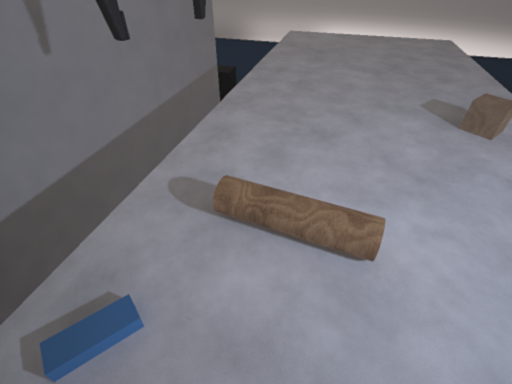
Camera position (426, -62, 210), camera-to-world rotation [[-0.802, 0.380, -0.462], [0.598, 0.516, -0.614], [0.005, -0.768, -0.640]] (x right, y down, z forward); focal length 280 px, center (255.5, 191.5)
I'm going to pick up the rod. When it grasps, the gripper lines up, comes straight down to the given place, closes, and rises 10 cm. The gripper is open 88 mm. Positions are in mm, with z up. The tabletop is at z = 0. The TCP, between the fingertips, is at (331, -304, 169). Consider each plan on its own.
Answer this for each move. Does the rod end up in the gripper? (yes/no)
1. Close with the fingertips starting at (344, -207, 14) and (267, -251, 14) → yes
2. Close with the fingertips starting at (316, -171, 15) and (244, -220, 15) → yes
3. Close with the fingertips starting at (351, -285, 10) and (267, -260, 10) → no
